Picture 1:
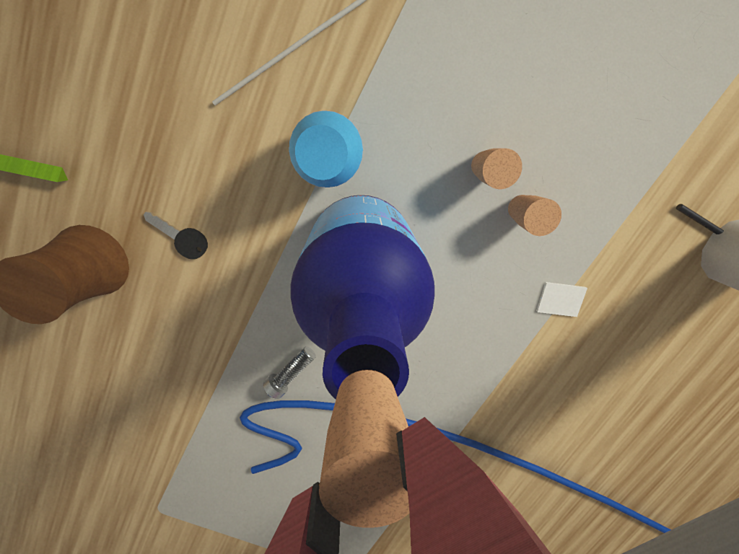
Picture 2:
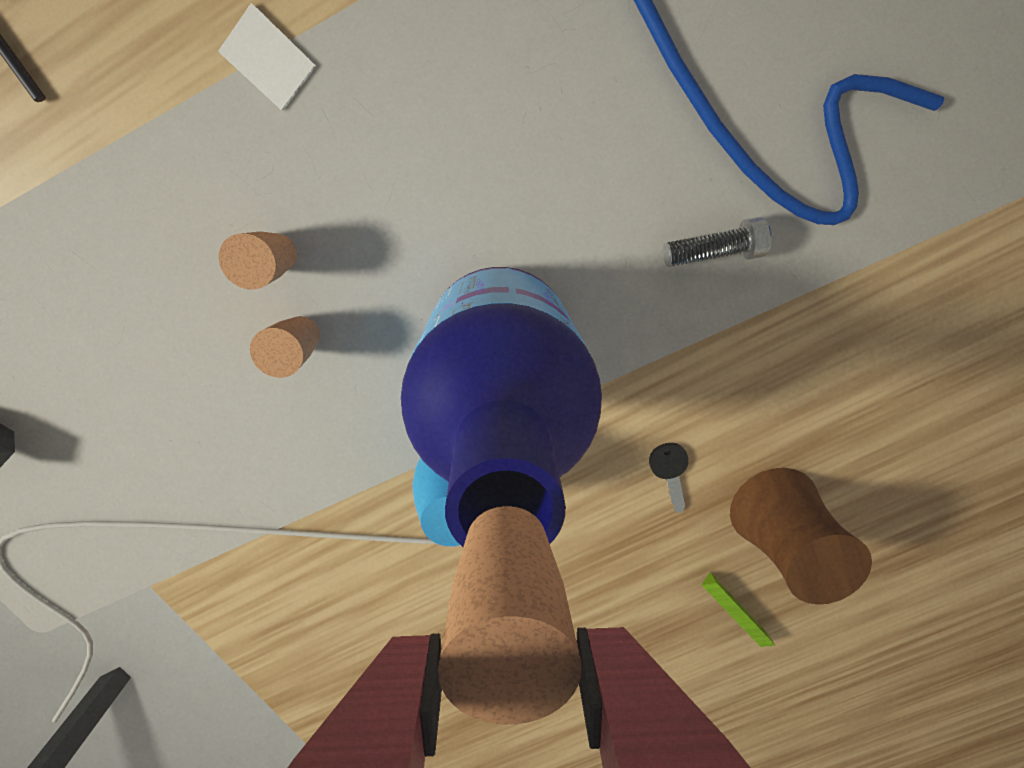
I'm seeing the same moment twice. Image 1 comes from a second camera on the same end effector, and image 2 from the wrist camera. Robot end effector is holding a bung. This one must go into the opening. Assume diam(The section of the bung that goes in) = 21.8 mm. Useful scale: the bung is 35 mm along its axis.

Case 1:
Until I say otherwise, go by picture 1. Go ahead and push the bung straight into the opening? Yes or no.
Yes. It's lined up and straight, so slide it straight in.
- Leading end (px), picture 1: x=366, y=394
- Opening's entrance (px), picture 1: x=365, y=373
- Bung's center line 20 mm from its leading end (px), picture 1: x=368, y=442
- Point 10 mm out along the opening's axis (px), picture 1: x=366, y=392
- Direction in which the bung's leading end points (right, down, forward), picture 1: [-0.03, -0.35, 0.94]
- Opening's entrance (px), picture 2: x=505, y=512
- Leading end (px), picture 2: x=506, y=540
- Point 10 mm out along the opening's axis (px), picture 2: x=506, y=537
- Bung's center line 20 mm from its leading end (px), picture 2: x=508, y=606
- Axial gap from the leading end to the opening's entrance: 10.9 mm
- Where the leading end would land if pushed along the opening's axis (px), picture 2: x=505, y=512
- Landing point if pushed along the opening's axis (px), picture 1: x=365, y=373
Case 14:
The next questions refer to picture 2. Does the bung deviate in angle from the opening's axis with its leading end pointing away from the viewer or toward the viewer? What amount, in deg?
0.0°
